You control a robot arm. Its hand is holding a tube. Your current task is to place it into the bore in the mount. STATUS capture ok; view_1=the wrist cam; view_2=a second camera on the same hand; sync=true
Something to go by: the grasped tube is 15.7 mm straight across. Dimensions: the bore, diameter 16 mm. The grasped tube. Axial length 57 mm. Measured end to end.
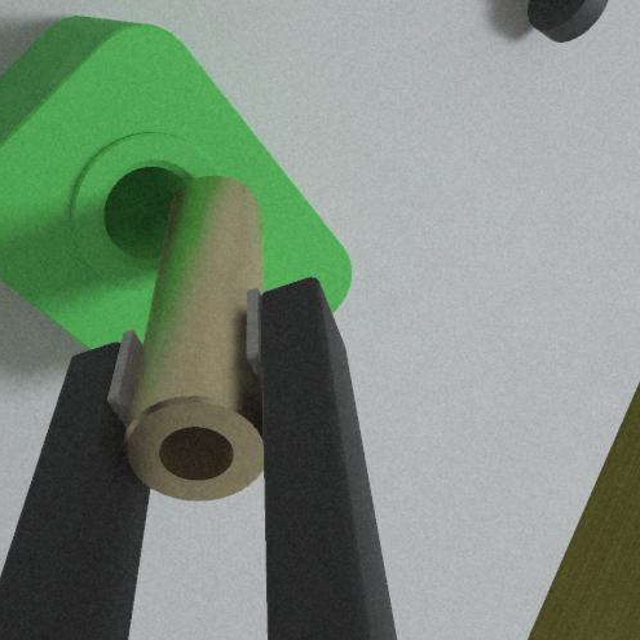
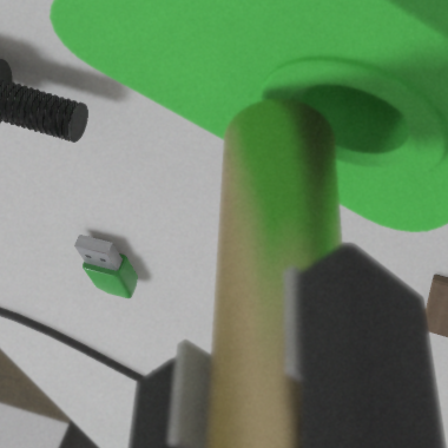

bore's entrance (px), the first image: (153, 216)
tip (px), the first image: (216, 219)
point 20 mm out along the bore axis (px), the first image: (196, 249)
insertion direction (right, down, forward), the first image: [-0.46, -0.39, 0.80]
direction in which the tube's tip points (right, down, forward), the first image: [-0.04, -0.59, 0.81]
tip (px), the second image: (279, 144)
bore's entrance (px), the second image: (350, 127)
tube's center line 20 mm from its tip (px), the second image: (280, 243)
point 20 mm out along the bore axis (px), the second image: (306, 251)
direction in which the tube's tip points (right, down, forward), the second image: [0.00, -0.69, 0.72]
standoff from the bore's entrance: 4 mm
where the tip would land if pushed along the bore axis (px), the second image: (287, 123)
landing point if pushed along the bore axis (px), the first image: (207, 213)
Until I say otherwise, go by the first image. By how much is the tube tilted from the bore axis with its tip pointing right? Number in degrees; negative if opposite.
25
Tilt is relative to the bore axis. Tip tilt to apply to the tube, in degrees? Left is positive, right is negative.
+25°
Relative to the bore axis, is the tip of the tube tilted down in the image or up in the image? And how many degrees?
10° up
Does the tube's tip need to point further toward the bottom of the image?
Yes
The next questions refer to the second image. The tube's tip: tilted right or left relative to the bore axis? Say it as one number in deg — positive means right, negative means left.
-14
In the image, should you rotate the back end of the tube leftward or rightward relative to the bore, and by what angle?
Leftward, 14°
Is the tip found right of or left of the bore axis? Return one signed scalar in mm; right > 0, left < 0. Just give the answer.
-9
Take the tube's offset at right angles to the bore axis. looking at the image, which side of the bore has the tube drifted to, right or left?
left
